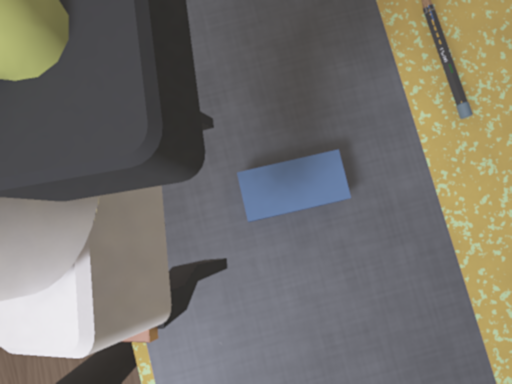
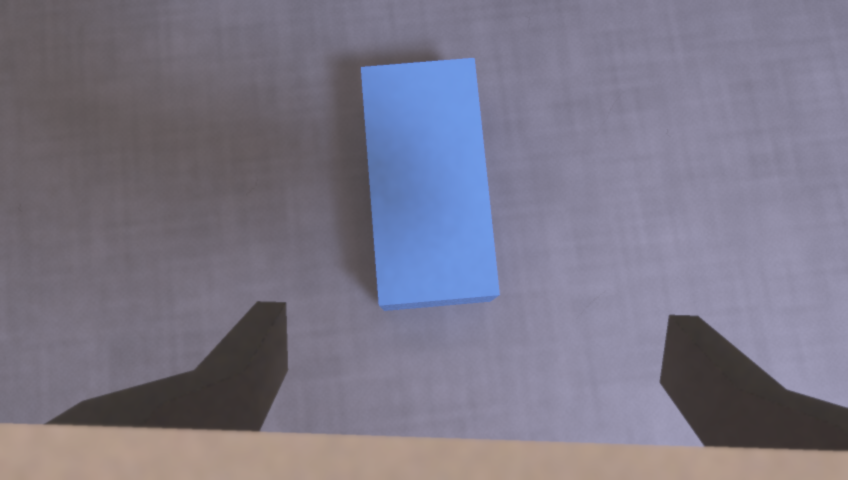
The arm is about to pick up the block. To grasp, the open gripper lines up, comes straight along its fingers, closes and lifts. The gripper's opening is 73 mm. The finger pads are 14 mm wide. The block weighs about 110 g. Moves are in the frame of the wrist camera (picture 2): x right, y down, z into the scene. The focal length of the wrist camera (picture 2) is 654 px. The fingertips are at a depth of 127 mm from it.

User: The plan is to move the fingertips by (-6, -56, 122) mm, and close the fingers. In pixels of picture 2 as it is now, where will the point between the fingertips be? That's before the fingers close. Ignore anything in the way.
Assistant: (433, 144)

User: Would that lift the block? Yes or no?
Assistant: Yes

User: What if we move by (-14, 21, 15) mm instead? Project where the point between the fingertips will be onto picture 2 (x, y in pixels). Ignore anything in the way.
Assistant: (404, 429)

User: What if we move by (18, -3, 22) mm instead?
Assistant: (546, 312)

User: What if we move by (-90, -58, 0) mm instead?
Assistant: (12, 43)

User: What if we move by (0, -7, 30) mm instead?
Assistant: (465, 295)

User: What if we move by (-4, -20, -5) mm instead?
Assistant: (454, 240)

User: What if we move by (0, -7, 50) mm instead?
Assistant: (460, 288)

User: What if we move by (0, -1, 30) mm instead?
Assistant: (465, 319)
